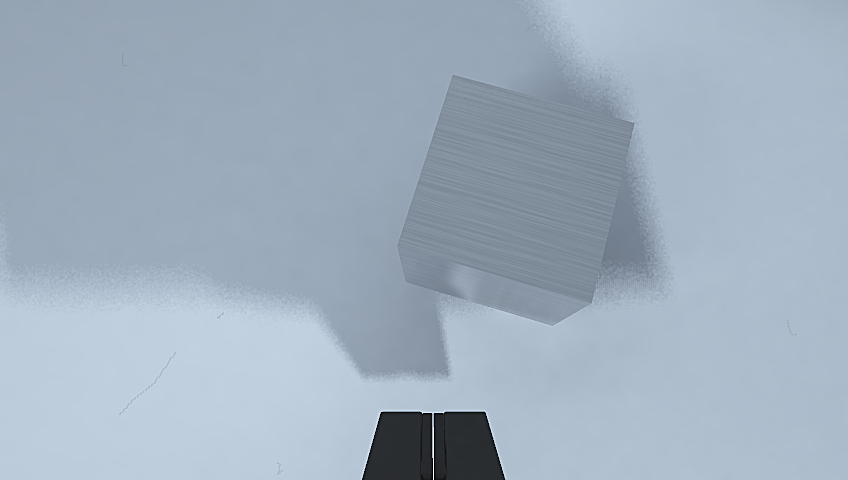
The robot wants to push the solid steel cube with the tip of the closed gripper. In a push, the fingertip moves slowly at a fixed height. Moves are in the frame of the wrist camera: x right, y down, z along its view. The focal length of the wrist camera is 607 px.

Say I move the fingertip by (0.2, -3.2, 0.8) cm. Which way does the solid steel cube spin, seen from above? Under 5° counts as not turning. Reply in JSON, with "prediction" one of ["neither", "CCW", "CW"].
{"prediction": "CW"}

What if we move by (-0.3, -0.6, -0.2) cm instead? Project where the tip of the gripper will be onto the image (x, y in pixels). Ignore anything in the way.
(414, 412)
